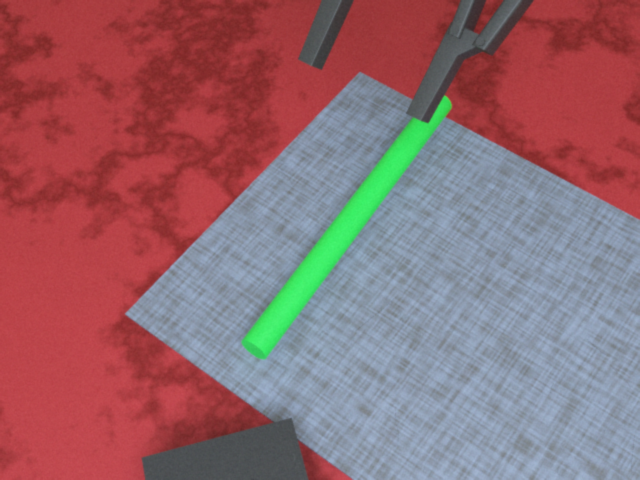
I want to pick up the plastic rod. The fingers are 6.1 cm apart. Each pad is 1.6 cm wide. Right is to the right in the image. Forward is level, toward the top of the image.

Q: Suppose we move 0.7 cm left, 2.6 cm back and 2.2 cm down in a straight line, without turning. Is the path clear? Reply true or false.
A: true
